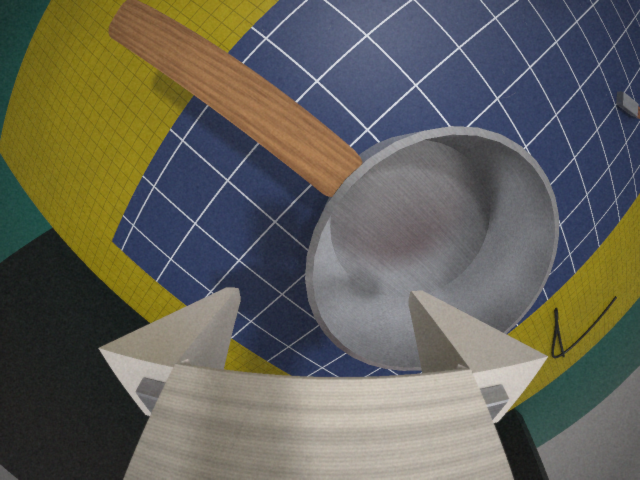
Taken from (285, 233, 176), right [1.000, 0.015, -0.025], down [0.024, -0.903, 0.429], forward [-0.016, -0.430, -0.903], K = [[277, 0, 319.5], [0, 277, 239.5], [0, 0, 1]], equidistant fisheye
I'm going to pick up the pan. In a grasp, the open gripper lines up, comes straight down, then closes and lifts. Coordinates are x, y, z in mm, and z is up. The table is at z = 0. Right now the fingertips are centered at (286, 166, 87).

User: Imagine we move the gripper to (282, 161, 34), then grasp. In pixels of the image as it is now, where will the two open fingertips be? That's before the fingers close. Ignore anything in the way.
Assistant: (257, 245) and (378, 247)

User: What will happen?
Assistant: It's held firmly, and lifts cleanly.
